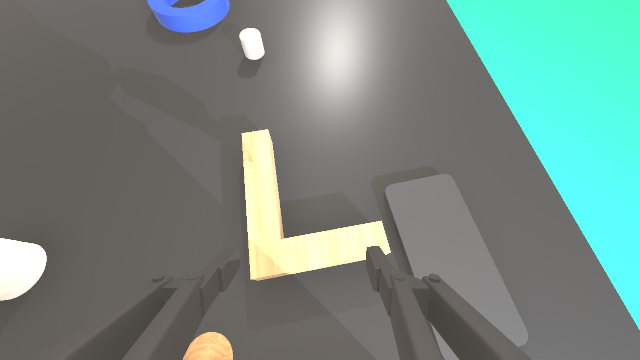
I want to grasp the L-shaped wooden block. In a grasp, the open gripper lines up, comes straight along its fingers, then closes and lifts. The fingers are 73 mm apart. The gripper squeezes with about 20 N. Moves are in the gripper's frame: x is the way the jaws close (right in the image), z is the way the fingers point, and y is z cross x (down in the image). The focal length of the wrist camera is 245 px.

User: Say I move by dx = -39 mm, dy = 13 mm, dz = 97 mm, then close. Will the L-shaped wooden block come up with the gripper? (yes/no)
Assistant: no
